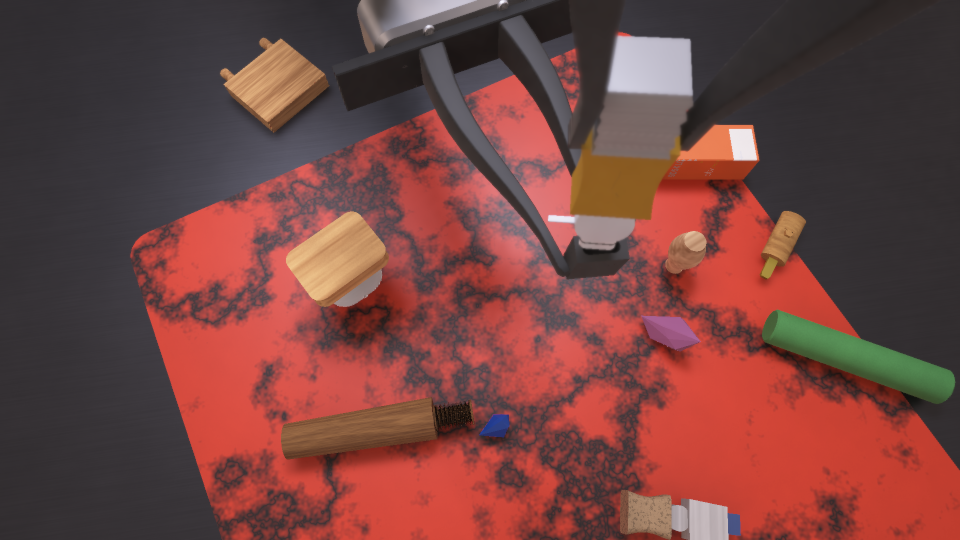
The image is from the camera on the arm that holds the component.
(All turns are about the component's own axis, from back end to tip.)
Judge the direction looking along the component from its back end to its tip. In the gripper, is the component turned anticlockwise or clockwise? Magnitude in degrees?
Clockwise, 5.0°
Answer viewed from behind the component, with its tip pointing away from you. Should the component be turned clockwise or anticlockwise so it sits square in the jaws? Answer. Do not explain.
Anticlockwise
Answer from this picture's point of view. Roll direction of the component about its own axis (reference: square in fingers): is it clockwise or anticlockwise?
Clockwise
